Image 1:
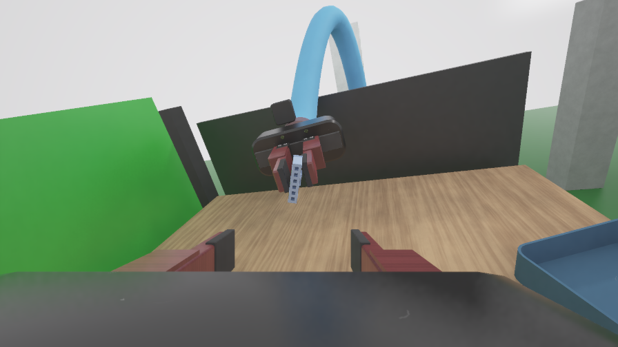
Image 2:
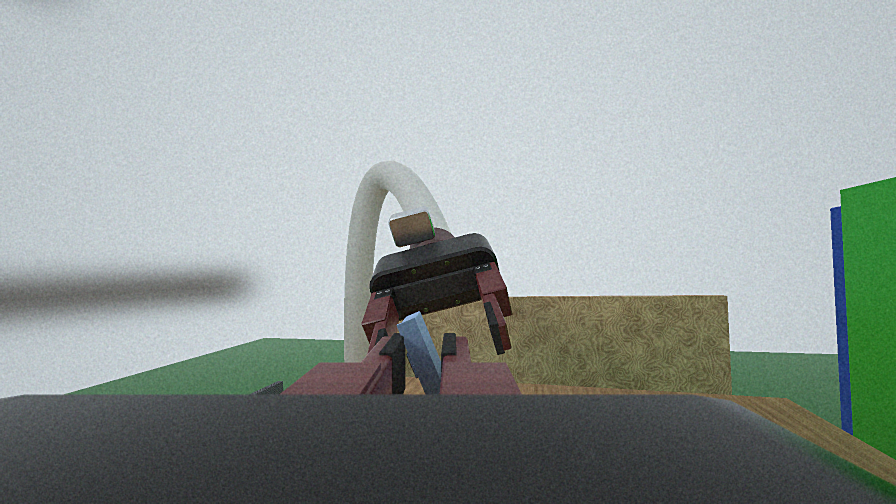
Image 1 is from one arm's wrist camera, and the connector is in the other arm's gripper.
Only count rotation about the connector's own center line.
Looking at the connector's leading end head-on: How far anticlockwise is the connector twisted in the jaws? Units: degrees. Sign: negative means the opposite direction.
-23

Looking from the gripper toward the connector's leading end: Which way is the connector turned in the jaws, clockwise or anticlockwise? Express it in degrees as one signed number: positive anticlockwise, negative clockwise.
23

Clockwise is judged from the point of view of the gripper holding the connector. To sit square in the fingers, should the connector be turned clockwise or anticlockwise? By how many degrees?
clockwise, 23°

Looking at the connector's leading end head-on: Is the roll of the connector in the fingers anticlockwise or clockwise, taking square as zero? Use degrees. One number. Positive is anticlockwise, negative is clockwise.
-23

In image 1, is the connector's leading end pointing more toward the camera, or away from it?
toward
